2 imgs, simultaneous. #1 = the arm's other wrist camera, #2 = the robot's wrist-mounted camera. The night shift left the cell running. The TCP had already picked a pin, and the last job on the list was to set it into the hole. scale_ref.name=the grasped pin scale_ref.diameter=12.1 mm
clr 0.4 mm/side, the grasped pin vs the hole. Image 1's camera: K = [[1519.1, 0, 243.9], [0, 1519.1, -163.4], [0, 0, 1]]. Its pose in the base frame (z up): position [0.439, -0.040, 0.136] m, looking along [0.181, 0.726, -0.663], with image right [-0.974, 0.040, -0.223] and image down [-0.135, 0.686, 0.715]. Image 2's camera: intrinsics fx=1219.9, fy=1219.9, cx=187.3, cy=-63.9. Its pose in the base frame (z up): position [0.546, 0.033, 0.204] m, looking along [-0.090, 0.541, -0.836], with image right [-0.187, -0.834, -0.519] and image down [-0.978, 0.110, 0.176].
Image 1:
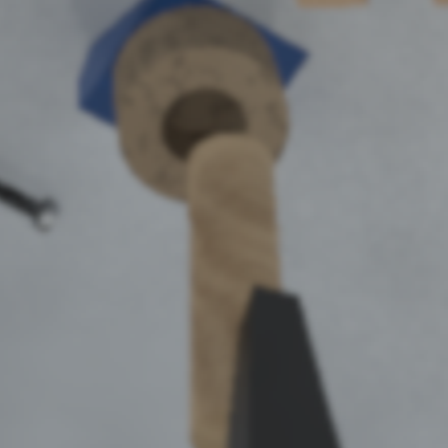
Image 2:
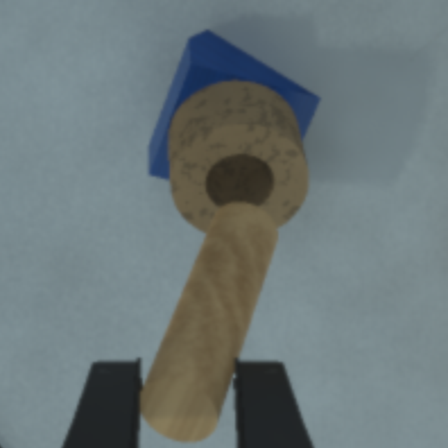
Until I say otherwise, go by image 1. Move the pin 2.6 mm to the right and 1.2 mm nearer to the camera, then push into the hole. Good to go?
Not yet. That move goes the wrong way. Tilt the pin's rear end 7 degrees to the right and 16 degrees nearer to the camera, pivoting on its tip. Move the pin 2.6 mm to the left and 1.2 mm nearer to the camera. Then push it straight in.
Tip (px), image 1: (230, 164)
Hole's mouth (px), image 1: (204, 127)
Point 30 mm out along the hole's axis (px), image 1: (226, 238)
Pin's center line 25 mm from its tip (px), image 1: (236, 310)
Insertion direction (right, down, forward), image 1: [-0.12, -0.29, 0.95]
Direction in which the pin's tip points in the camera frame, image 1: [-0.04, -0.57, 0.82]
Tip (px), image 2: (244, 230)
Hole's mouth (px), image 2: (239, 183)
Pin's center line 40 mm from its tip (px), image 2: (183, 395)
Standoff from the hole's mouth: 10.1 mm
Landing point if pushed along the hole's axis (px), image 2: (240, 196)
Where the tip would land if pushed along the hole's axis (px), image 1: (223, 130)
